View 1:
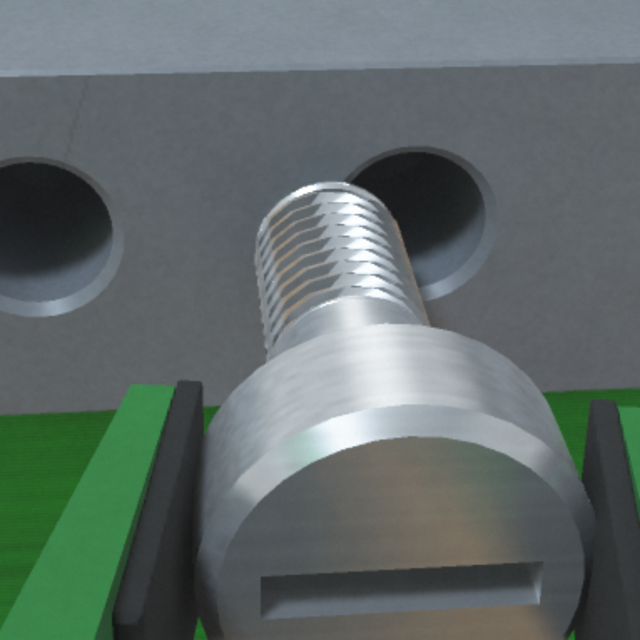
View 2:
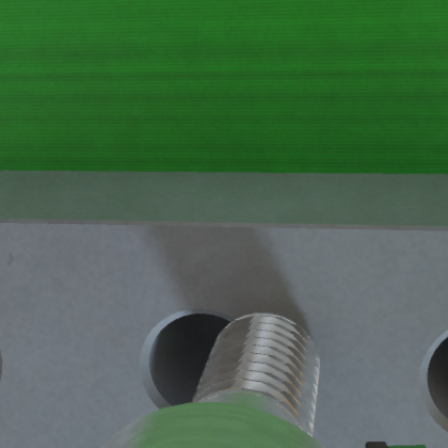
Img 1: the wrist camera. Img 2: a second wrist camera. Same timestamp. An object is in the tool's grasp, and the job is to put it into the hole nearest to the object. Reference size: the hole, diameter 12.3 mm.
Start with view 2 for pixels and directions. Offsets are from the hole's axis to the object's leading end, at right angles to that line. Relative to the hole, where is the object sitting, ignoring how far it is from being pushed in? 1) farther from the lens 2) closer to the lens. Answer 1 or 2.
2
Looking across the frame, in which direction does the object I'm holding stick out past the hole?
To the right.
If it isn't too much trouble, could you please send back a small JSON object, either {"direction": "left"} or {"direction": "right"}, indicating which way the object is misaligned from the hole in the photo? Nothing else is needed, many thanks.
{"direction": "right"}
